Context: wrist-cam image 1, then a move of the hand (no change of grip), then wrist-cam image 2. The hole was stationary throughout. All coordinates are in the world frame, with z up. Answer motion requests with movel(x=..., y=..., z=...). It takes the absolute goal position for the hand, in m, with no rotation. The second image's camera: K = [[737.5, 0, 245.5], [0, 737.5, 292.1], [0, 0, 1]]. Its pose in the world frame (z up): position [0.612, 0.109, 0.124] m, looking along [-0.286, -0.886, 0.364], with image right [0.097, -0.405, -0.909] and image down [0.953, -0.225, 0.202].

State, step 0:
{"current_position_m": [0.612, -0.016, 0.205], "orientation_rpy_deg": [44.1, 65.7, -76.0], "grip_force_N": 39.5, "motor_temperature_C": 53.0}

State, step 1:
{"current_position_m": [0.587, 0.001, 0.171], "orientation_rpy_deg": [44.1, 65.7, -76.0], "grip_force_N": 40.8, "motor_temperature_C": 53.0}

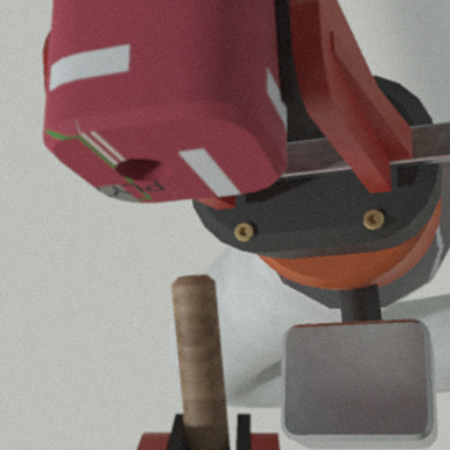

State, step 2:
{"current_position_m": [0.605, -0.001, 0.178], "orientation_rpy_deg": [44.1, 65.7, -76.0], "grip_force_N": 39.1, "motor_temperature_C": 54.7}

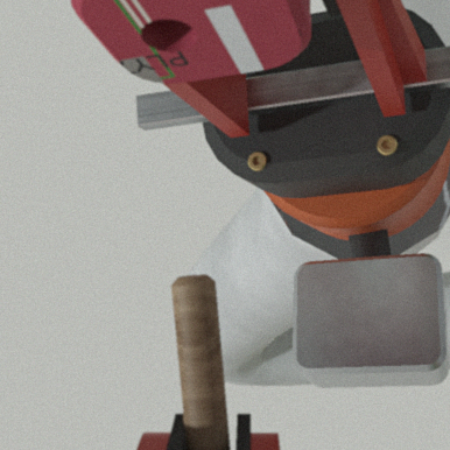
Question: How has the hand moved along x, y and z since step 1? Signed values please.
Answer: [0.018, -0.002, 0.007]

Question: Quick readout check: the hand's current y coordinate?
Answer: -0.001

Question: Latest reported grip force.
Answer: 39.1 N

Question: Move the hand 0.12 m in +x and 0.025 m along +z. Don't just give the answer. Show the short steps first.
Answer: Now at [0.605, -0.001, 0.178]
Move by [0.120, 0.000, 0.025]
x: 0.605 + 0.120 = 0.725
y: -0.001 + 0.000 = -0.001
z: 0.178 + 0.025 = 0.203
Final answer: movel(x=0.725, y=-0.001, z=0.203)
